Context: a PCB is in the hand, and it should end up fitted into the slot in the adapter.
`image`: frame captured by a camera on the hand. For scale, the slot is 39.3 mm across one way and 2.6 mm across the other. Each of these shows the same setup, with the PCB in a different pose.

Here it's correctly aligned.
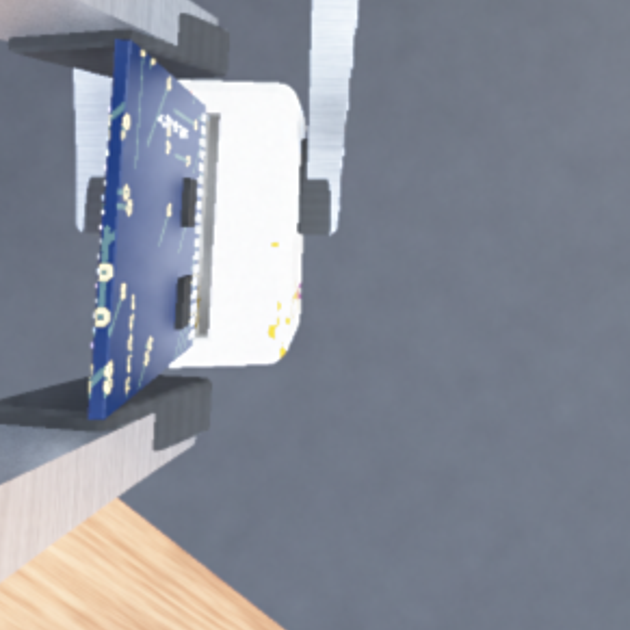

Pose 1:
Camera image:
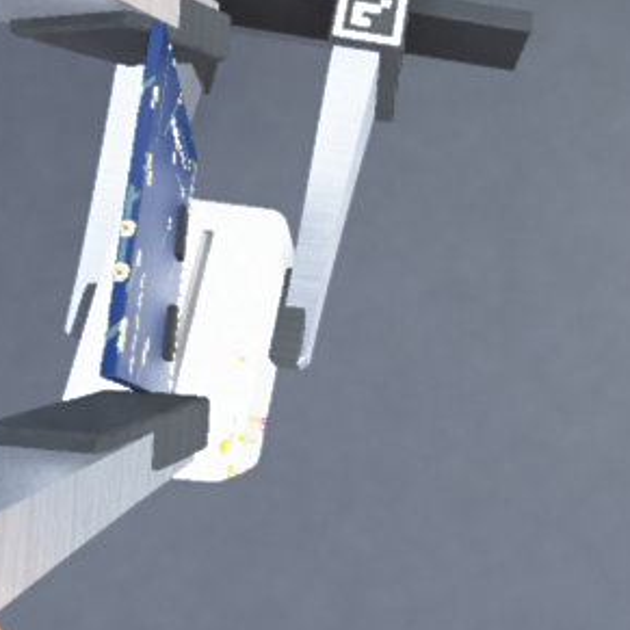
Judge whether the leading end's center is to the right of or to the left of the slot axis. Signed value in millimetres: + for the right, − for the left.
+3.7
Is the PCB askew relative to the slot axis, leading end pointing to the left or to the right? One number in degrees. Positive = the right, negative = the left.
-6
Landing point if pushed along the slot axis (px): (207, 298)

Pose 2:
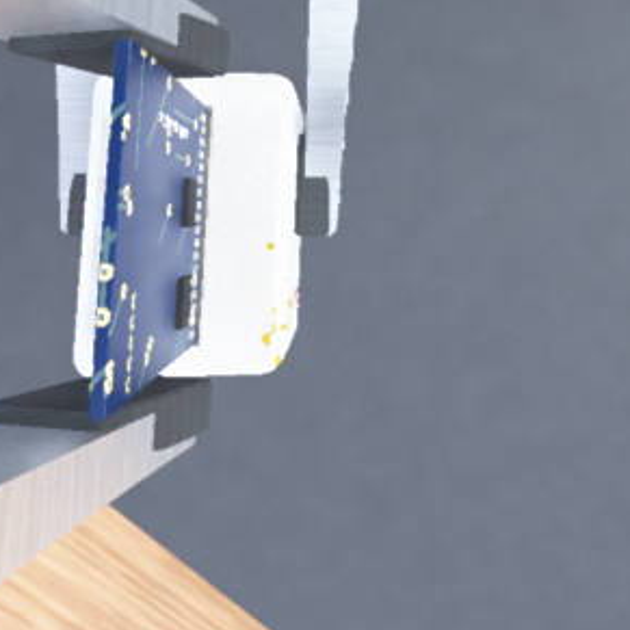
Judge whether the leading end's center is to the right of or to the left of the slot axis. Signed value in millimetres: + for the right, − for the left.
0.0
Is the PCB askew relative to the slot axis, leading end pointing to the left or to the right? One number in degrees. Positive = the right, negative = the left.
0
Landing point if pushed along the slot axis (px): (197, 223)

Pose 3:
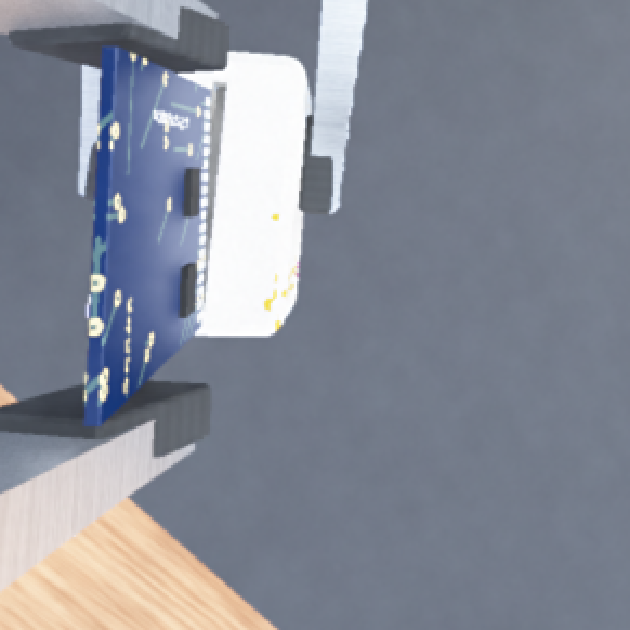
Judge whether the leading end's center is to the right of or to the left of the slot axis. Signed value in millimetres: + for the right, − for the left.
+0.6
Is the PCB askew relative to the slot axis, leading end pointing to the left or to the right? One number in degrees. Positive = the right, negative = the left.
+2
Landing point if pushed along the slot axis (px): (210, 207)

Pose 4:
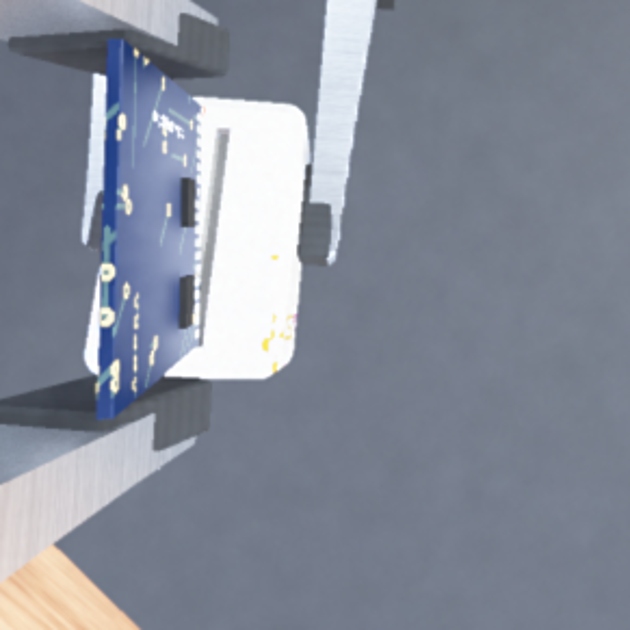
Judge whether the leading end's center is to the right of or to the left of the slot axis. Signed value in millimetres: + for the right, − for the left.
0.0
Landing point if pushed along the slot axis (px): (208, 233)

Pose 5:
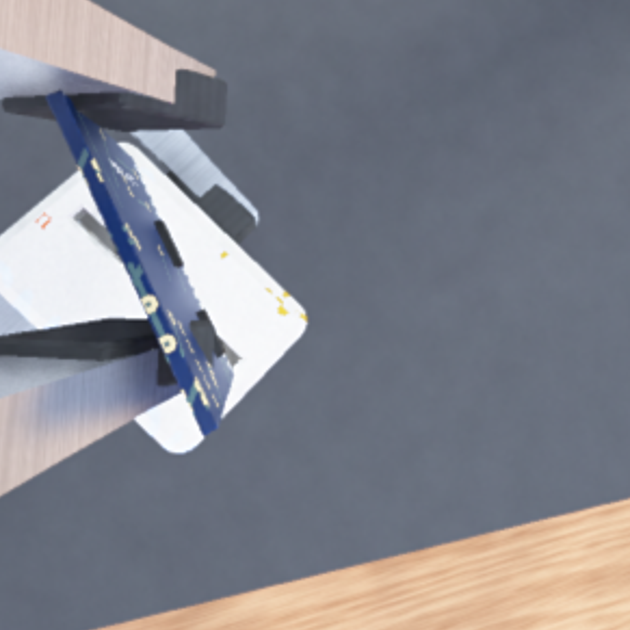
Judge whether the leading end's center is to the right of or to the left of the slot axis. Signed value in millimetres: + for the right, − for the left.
+5.0
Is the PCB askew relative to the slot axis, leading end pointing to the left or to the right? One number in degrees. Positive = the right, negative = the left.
0
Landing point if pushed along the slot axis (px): (189, 269)

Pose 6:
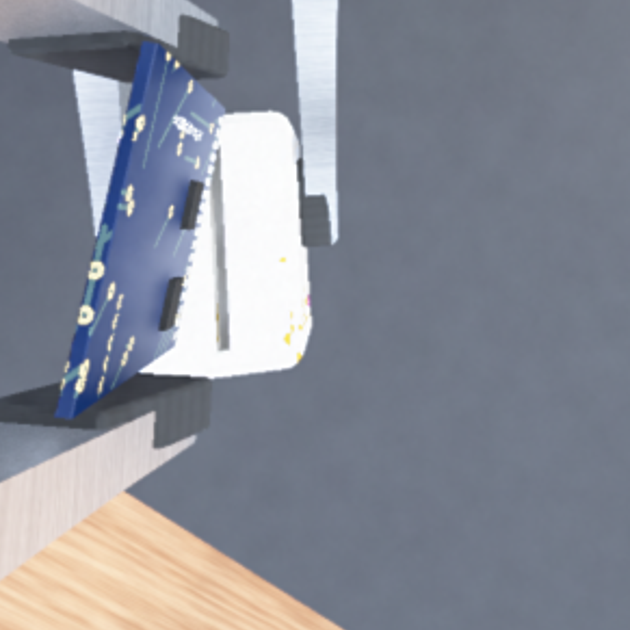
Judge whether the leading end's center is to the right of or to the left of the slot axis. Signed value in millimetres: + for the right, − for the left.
0.0
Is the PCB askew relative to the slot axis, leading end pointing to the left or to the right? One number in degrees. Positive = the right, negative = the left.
0
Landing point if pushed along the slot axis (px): (219, 223)

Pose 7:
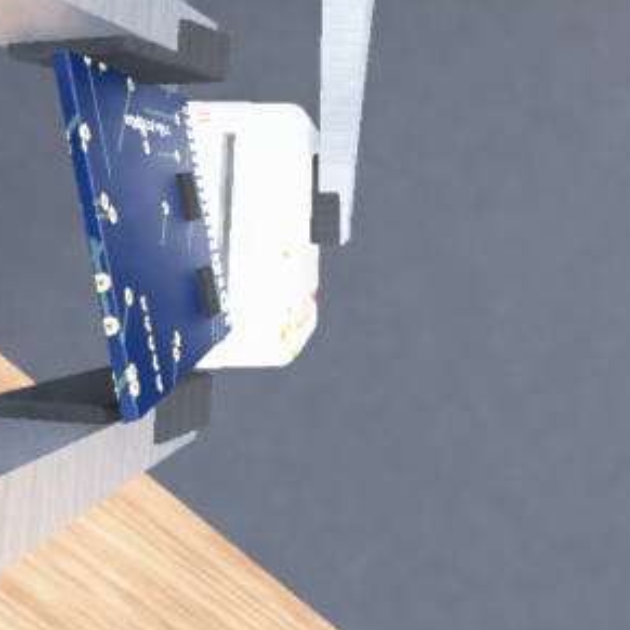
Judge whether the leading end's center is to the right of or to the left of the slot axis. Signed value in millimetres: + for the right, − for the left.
+1.4
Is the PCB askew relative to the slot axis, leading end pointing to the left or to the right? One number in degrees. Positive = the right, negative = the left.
0
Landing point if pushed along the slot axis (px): (231, 214)
